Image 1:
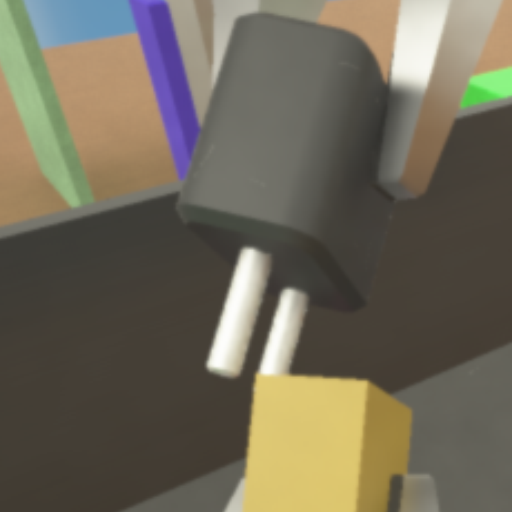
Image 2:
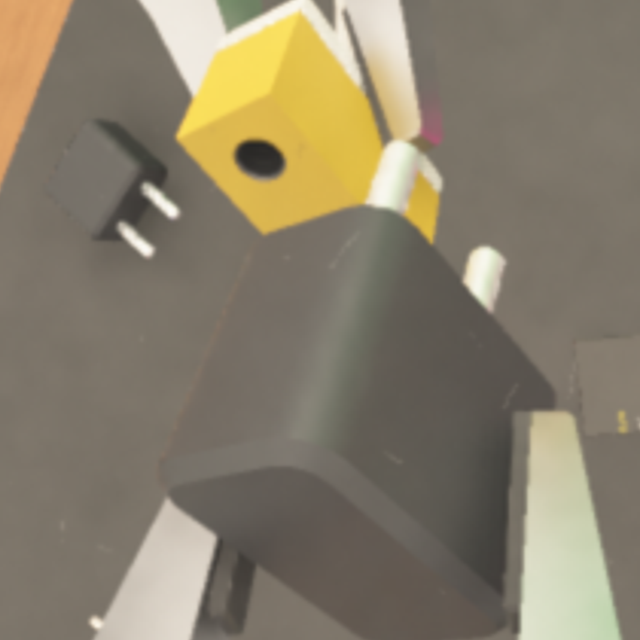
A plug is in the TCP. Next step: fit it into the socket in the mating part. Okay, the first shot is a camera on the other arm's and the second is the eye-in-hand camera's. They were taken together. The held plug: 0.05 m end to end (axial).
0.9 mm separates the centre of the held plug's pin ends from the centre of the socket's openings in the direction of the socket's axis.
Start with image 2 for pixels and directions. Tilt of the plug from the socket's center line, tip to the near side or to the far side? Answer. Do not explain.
Near side
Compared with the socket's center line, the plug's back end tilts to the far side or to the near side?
Far side
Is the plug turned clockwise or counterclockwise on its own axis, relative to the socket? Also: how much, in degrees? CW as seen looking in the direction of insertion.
1° counterclockwise
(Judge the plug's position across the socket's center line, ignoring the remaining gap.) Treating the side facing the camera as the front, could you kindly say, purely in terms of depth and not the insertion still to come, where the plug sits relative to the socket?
In front of it
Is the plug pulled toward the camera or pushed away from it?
pulled
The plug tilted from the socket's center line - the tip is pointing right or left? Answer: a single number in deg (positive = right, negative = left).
5
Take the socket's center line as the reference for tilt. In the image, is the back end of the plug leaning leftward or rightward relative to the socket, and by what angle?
Leftward, 5°
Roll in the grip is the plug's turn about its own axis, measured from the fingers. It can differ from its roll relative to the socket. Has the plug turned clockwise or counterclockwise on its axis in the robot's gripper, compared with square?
Counterclockwise
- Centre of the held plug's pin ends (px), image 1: (246, 386)
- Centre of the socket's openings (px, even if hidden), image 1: (345, 394)
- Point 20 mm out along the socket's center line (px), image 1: (357, 257)
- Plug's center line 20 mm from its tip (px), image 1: (282, 262)
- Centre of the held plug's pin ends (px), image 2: (447, 207)
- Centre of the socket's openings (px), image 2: (308, 215)
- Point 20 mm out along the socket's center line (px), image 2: (276, 326)
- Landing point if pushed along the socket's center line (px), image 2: (448, 203)
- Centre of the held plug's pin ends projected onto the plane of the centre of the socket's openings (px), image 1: (245, 392)
